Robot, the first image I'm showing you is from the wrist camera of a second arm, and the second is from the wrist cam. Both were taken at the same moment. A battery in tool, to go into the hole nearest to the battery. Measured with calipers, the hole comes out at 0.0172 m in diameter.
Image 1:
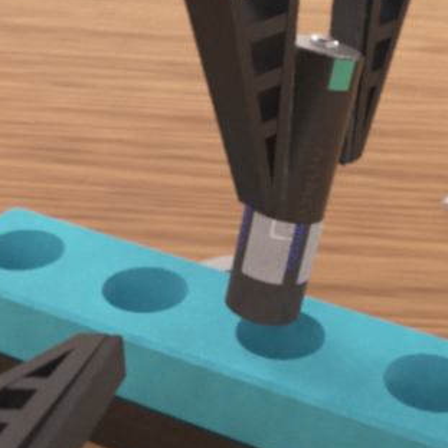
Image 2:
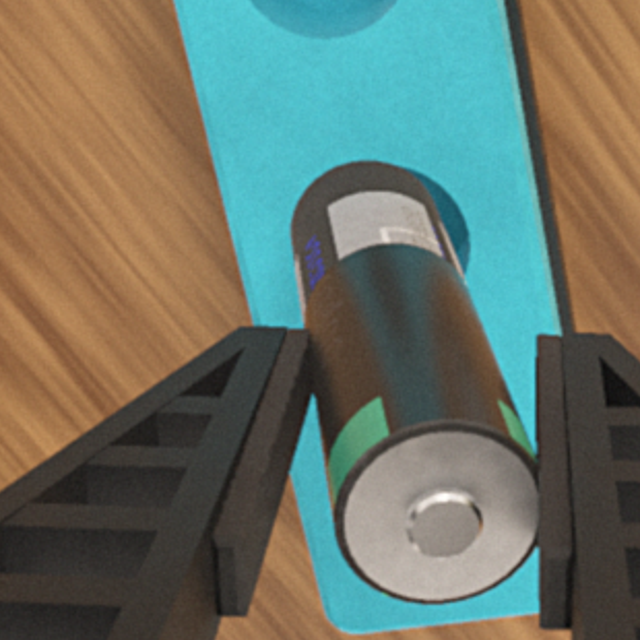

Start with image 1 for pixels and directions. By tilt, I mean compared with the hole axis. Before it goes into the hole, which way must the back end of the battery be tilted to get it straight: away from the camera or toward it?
The back end must be tilted 8° toward the camera.
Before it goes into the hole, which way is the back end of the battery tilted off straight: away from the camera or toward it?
The back end is tilted 8° away from the camera.
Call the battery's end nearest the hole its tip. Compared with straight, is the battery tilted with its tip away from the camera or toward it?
It's tilted with its tip toward the camera.
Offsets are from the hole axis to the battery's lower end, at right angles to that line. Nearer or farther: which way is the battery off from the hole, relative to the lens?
Farther
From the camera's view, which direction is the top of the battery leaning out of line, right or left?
Right
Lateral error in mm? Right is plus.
-4 mm
